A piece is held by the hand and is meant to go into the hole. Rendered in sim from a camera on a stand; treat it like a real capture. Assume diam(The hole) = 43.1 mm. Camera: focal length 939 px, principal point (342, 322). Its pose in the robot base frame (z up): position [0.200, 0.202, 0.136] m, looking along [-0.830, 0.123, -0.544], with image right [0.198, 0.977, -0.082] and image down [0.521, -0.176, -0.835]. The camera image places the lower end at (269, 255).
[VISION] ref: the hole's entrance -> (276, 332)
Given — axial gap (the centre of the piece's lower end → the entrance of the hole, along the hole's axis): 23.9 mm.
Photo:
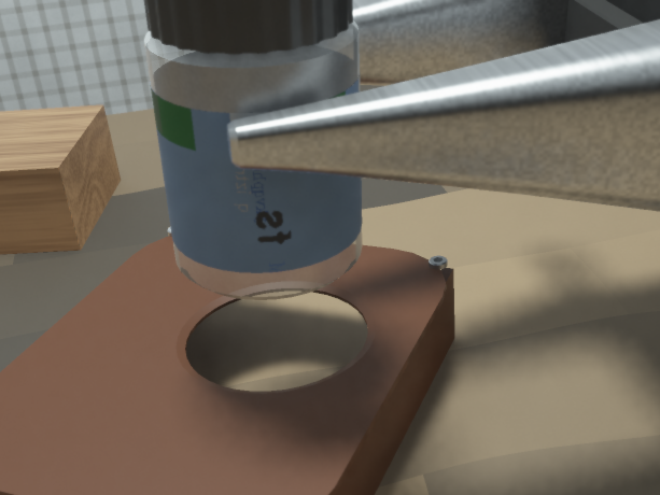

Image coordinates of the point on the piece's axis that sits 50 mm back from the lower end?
(251, 21)
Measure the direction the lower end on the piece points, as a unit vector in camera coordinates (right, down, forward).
[0.02, 0.83, 0.56]
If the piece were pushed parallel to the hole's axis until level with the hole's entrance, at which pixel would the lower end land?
(282, 346)
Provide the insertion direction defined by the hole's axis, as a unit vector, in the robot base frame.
[0.00, 0.00, -1.00]
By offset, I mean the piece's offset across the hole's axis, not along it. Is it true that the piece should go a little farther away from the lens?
Yes
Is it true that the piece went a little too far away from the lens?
No
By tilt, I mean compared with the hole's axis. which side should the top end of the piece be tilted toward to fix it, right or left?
left
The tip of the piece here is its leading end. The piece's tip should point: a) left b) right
b
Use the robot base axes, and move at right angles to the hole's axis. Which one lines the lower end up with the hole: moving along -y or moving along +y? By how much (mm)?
-y, 0.6 mm
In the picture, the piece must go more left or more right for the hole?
More left
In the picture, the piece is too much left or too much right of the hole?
Too much right
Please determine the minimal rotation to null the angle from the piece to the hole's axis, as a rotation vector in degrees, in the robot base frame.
[3, -1, 0]
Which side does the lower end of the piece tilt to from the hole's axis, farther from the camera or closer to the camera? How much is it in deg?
Farther, 1°
